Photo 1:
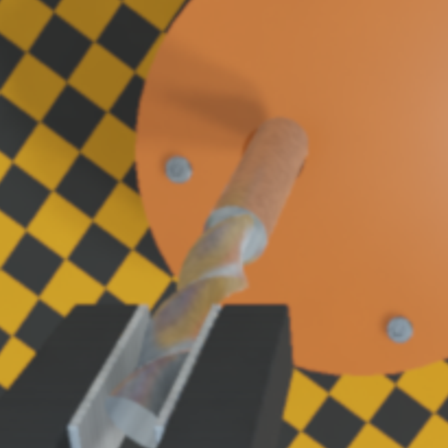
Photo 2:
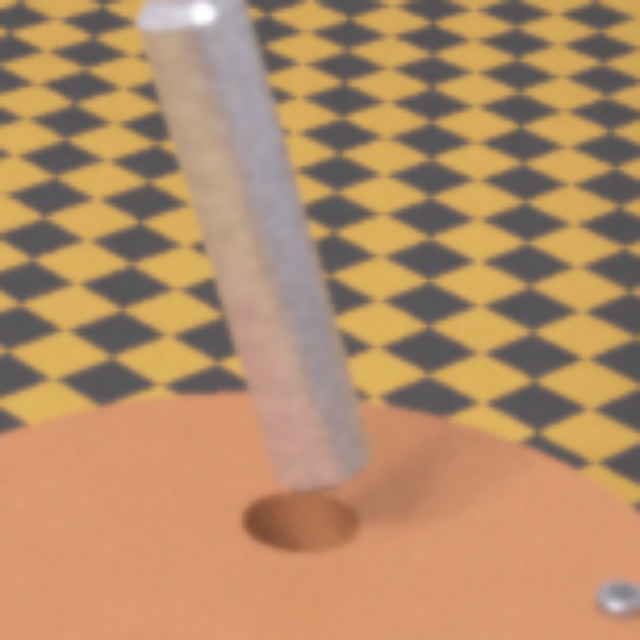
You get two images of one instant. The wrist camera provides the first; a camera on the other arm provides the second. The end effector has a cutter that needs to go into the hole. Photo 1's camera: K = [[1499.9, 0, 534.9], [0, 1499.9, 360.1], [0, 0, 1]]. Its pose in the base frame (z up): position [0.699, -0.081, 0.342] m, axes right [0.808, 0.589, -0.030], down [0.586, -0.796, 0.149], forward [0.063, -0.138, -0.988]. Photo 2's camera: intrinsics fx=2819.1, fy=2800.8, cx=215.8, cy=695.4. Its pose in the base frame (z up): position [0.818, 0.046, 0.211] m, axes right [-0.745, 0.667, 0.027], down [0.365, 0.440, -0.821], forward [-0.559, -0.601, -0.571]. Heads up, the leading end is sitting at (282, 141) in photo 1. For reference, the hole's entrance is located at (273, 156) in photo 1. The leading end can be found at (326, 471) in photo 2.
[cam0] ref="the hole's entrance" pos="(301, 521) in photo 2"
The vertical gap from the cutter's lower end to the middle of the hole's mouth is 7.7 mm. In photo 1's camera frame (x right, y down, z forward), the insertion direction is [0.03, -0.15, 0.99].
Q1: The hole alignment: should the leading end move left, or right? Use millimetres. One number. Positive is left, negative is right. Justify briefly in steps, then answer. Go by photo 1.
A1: Leading end at (282, 141), hole at (273, 156)
Gap along the axis ≈ 7.7 mm
Pushed straight in, it lands at (290, 141)
Its miss has a component of 17.9 px right
Scale that way ≈ 5.56 px/mm
Offset = 17.9 / 5.56 = 3.2 mm
Answer: 3.2
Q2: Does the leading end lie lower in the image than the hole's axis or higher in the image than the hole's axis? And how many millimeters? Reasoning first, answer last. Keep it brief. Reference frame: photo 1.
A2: Leading end at (282, 141), hole at (273, 156)
Gap along the axis ≈ 7.7 mm
Pushed straight in, it lands at (290, 141)
Its miss has a component of 14.7 px up in the image
Scale that way ≈ 5.65 px/mm
Offset = 14.7 / 5.65 = 2.6 mm
Answer: 2.6 mm higher
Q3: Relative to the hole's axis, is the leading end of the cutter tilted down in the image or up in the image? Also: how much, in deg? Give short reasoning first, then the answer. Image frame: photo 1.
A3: Leading end at (282, 141)
50 mm back along its center line: (229, 246)
If it were straight, that would be at (212, 143)
The difference has a component of 104.3 px down in the image
At about 7.08 px/mm, that's 104.3 / 7.08 = 14.7 mm
Its rear end leans asin(14.7 / 50) = 17° that way, so its leading end points up in the image
Answer: 17° up
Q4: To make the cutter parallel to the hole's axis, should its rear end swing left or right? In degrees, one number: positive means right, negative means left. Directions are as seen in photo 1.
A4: -2
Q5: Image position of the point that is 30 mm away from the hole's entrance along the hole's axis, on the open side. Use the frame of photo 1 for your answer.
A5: (235, 158)
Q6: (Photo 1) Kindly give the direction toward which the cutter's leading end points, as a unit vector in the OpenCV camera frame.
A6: [0.00, -0.43, 0.90]
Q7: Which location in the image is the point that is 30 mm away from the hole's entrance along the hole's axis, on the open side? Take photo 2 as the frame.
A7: (316, 233)
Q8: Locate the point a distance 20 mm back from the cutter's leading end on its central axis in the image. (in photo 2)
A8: (269, 279)
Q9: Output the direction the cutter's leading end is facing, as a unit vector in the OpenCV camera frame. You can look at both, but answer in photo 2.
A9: [0.27, 0.81, 0.52]
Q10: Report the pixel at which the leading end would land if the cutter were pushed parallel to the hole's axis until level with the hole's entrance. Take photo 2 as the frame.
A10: (322, 542)
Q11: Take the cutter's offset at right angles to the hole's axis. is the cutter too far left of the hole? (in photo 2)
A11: no
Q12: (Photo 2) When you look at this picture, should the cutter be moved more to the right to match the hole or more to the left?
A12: left
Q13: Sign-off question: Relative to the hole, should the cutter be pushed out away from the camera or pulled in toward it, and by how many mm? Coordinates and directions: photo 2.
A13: Out away from the camera, 3.6 mm
